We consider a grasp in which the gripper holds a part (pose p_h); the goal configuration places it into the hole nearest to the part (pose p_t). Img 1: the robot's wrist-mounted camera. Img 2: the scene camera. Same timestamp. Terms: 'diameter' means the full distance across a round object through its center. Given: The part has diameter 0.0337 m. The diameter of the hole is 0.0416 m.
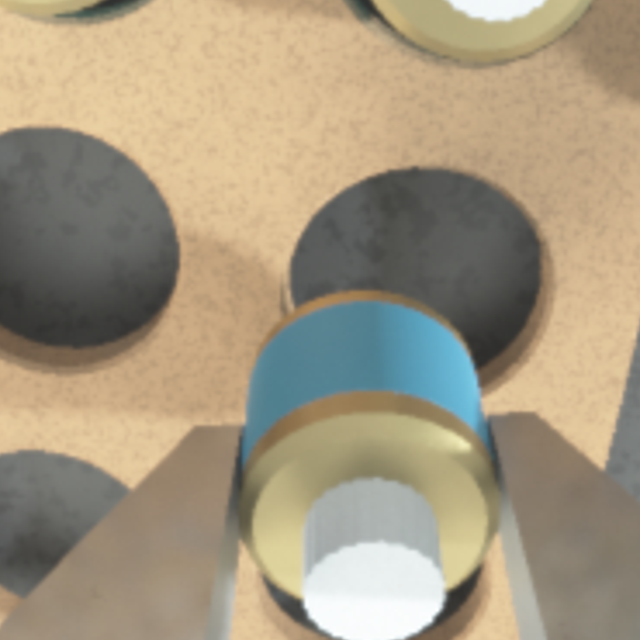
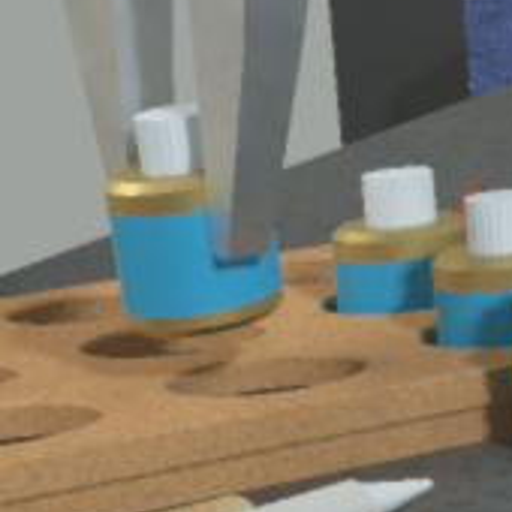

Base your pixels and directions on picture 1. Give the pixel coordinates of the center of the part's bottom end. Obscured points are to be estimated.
(361, 381)

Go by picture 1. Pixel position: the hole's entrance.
(418, 294)

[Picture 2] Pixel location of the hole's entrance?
(268, 373)

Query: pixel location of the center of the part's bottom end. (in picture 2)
(207, 318)

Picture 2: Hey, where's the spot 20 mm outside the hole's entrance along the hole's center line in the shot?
(259, 282)

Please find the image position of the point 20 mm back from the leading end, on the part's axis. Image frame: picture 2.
(192, 229)

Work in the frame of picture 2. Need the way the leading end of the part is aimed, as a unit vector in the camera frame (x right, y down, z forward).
[0.12, 0.98, 0.17]

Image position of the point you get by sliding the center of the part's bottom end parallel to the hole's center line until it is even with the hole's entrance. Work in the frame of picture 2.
(213, 375)

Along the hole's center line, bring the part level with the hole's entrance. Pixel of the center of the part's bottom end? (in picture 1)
(361, 343)

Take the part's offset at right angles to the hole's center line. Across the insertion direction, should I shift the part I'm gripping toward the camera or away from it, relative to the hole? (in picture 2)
I should shift it toward the camera.

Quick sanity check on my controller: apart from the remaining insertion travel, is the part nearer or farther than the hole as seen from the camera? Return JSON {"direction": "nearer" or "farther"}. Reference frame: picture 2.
{"direction": "farther"}

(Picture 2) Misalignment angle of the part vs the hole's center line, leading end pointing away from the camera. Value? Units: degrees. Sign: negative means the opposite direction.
3

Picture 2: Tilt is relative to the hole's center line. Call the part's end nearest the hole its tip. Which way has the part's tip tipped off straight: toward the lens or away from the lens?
Away from the lens, by 3°.

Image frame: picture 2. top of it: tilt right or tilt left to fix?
right

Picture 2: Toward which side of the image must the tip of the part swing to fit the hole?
Left

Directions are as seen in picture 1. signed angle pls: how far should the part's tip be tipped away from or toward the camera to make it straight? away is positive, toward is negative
+5°
